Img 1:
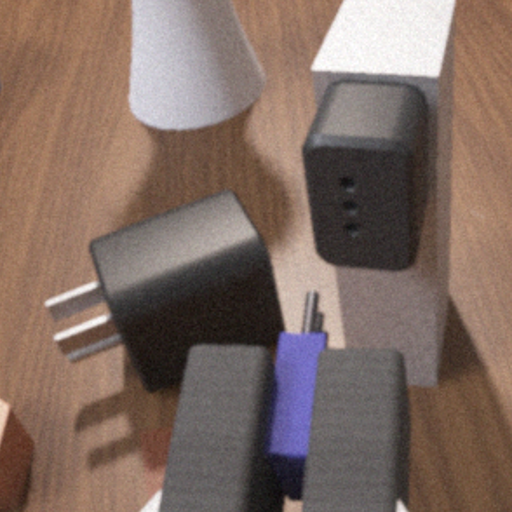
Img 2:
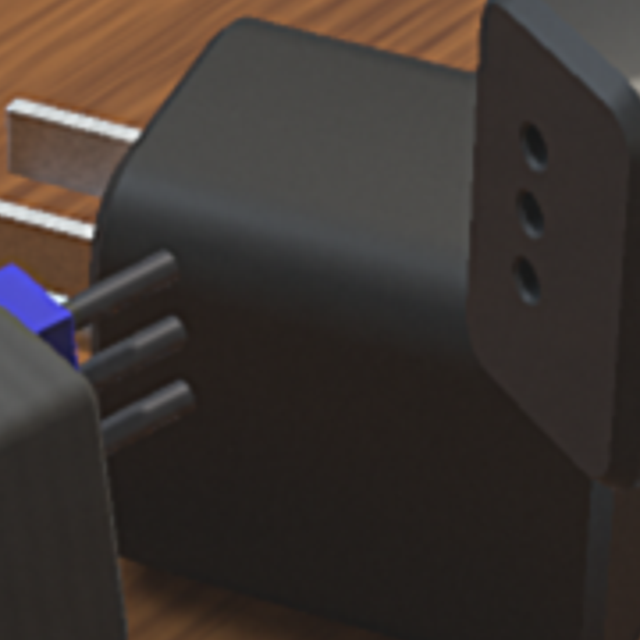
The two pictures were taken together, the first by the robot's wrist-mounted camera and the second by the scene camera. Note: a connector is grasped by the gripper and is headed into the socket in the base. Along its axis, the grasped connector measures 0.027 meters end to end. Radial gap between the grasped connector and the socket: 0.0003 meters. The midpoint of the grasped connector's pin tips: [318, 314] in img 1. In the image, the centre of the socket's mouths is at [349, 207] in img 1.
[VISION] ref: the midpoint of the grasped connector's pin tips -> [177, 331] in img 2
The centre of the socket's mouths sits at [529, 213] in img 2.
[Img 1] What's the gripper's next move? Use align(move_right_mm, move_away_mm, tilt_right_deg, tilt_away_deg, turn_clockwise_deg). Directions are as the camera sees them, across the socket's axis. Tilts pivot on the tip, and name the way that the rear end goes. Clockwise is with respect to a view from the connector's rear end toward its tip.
align(0.1, 0.0, -7, -4, 1)

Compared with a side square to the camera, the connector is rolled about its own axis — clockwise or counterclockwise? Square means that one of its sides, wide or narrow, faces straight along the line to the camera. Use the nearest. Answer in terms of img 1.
Counterclockwise
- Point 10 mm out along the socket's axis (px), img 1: [337, 247]
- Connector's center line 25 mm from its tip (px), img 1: [300, 469]
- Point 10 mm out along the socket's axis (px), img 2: [387, 261]
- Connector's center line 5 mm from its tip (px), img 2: [108, 367]
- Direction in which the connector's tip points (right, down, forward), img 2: [0.85, -0.41, 0.33]
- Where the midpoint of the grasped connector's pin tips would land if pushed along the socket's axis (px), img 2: [529, 213]
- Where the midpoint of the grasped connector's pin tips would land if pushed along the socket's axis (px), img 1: [349, 207]

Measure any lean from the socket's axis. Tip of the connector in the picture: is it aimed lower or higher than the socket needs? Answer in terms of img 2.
higher

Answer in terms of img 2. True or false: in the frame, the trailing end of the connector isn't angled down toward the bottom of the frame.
False
